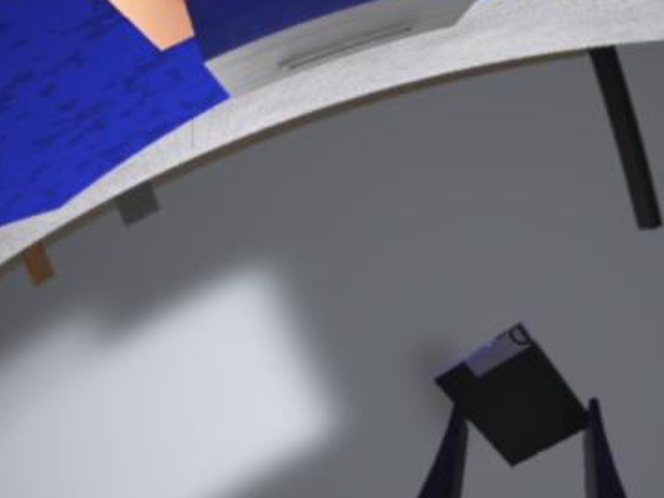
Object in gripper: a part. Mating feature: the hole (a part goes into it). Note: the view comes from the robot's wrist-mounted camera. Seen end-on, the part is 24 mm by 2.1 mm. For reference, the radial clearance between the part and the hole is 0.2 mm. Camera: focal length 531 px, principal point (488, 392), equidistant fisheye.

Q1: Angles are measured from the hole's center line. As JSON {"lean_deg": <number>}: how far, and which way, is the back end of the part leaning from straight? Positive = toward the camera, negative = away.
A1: {"lean_deg": -1.9}
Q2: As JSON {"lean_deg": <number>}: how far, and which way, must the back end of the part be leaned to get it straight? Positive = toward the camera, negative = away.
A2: {"lean_deg": 1.9}
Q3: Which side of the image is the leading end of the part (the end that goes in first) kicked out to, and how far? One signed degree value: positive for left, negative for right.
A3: 18.4°
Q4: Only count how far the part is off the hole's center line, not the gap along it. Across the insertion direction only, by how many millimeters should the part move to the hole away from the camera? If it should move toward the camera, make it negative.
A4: -5.6 mm
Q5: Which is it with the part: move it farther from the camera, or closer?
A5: Move it closer to the camera, 5.6 mm.
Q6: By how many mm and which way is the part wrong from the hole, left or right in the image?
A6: 2.9 mm right
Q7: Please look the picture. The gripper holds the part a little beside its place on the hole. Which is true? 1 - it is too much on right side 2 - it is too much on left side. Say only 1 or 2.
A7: 1
